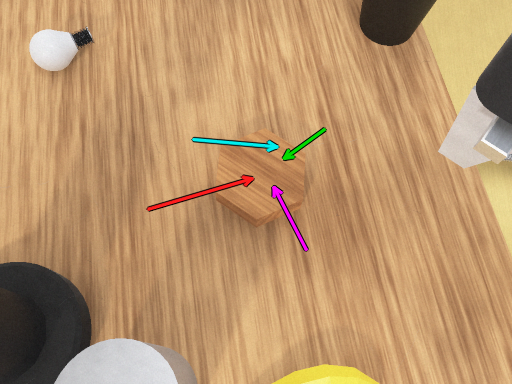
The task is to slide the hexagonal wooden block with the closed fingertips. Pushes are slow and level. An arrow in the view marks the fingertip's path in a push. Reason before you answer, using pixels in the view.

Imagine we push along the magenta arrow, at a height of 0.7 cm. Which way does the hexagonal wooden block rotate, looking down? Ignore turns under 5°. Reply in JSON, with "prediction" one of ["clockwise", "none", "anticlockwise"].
Center of mass: (260, 177)
Path: (306, 249) to (274, 187)
Looking along the push, its line passes 0.6 cm right of the center of mass.
Pushing on the right turns it counterclockwise.
Answer: {"prediction": "anticlockwise"}
